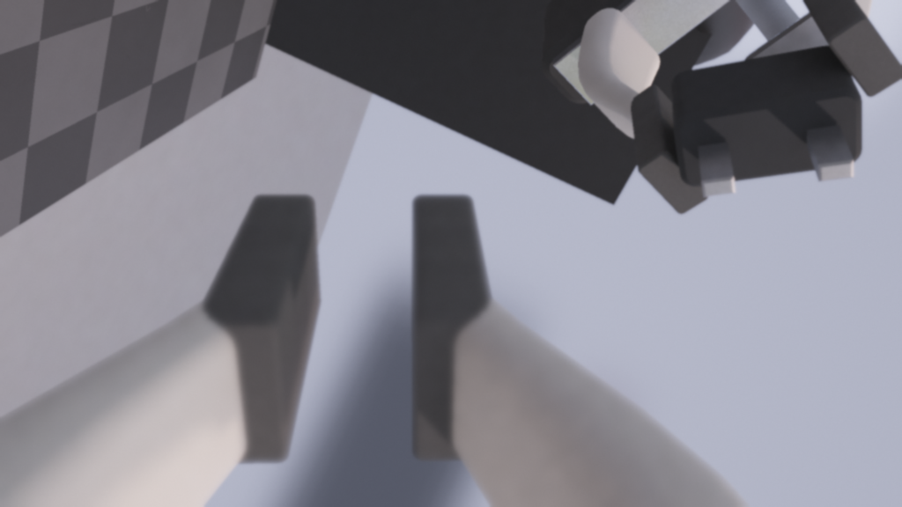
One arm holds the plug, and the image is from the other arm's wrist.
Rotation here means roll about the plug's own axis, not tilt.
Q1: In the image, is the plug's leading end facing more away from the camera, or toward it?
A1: toward

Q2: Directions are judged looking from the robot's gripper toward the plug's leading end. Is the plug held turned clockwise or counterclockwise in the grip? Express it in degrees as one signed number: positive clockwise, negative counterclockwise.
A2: -28

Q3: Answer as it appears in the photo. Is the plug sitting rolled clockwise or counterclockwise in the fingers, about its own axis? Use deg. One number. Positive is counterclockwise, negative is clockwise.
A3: -28

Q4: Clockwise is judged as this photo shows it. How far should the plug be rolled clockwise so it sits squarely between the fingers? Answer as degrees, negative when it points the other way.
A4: -28

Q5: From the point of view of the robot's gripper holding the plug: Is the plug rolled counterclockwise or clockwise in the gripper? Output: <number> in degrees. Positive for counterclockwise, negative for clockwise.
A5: 28
